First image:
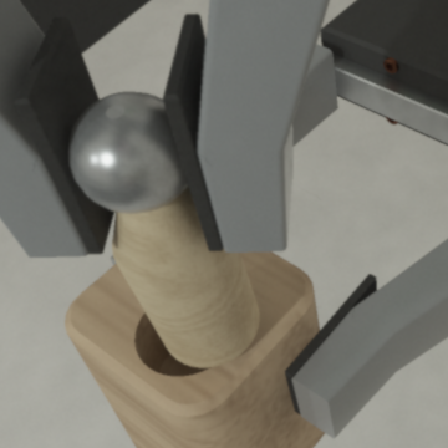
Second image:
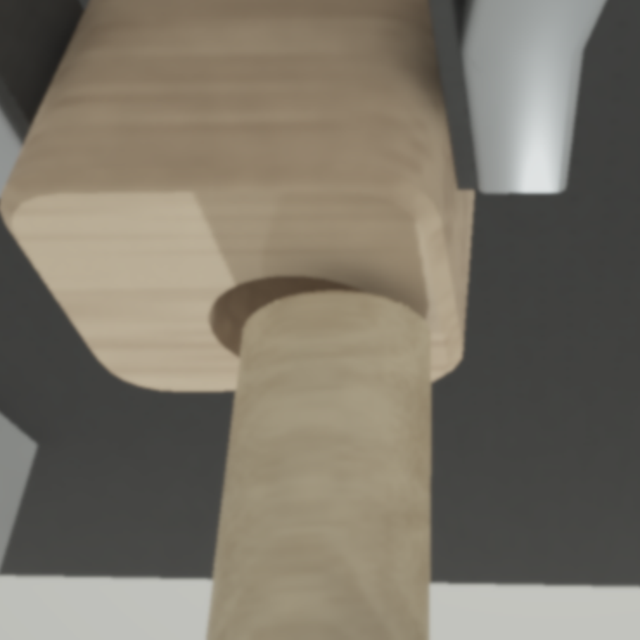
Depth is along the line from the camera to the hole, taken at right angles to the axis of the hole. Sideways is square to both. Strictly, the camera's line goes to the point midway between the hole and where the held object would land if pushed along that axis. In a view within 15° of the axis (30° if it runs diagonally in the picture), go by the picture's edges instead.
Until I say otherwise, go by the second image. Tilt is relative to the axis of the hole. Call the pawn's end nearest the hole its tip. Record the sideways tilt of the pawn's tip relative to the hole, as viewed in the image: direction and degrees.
Left, 5°
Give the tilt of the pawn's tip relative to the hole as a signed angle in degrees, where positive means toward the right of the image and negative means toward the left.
-5°
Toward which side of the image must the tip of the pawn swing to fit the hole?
Right
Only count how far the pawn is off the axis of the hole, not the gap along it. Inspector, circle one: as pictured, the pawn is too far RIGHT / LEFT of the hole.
Right
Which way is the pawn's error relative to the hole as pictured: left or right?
Right
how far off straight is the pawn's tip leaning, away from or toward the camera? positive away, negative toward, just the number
-4°
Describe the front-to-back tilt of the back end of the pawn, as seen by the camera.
Leaning away from the camera
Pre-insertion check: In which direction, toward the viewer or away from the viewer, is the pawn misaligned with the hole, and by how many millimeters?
Toward the viewer, 4.1 mm
